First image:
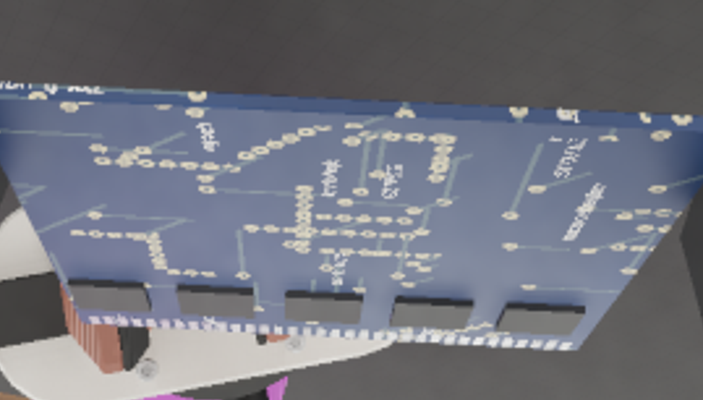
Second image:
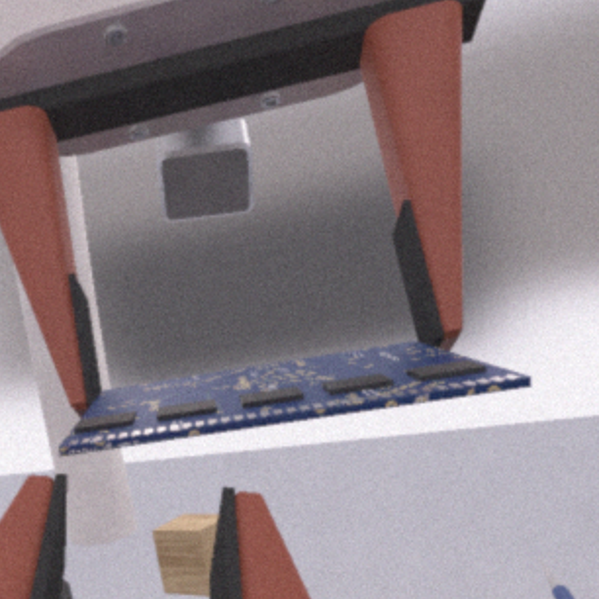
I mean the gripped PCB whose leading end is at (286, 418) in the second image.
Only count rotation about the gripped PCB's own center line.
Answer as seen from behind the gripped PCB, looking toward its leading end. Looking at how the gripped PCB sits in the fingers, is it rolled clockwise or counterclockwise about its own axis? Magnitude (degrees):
counterclockwise, 2°
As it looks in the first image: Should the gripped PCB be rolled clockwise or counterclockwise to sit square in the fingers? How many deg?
clockwise, 2°
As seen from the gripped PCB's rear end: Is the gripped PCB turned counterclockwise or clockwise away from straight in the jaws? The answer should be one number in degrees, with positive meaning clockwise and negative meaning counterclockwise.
-2
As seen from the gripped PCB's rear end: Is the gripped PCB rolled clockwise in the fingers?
no
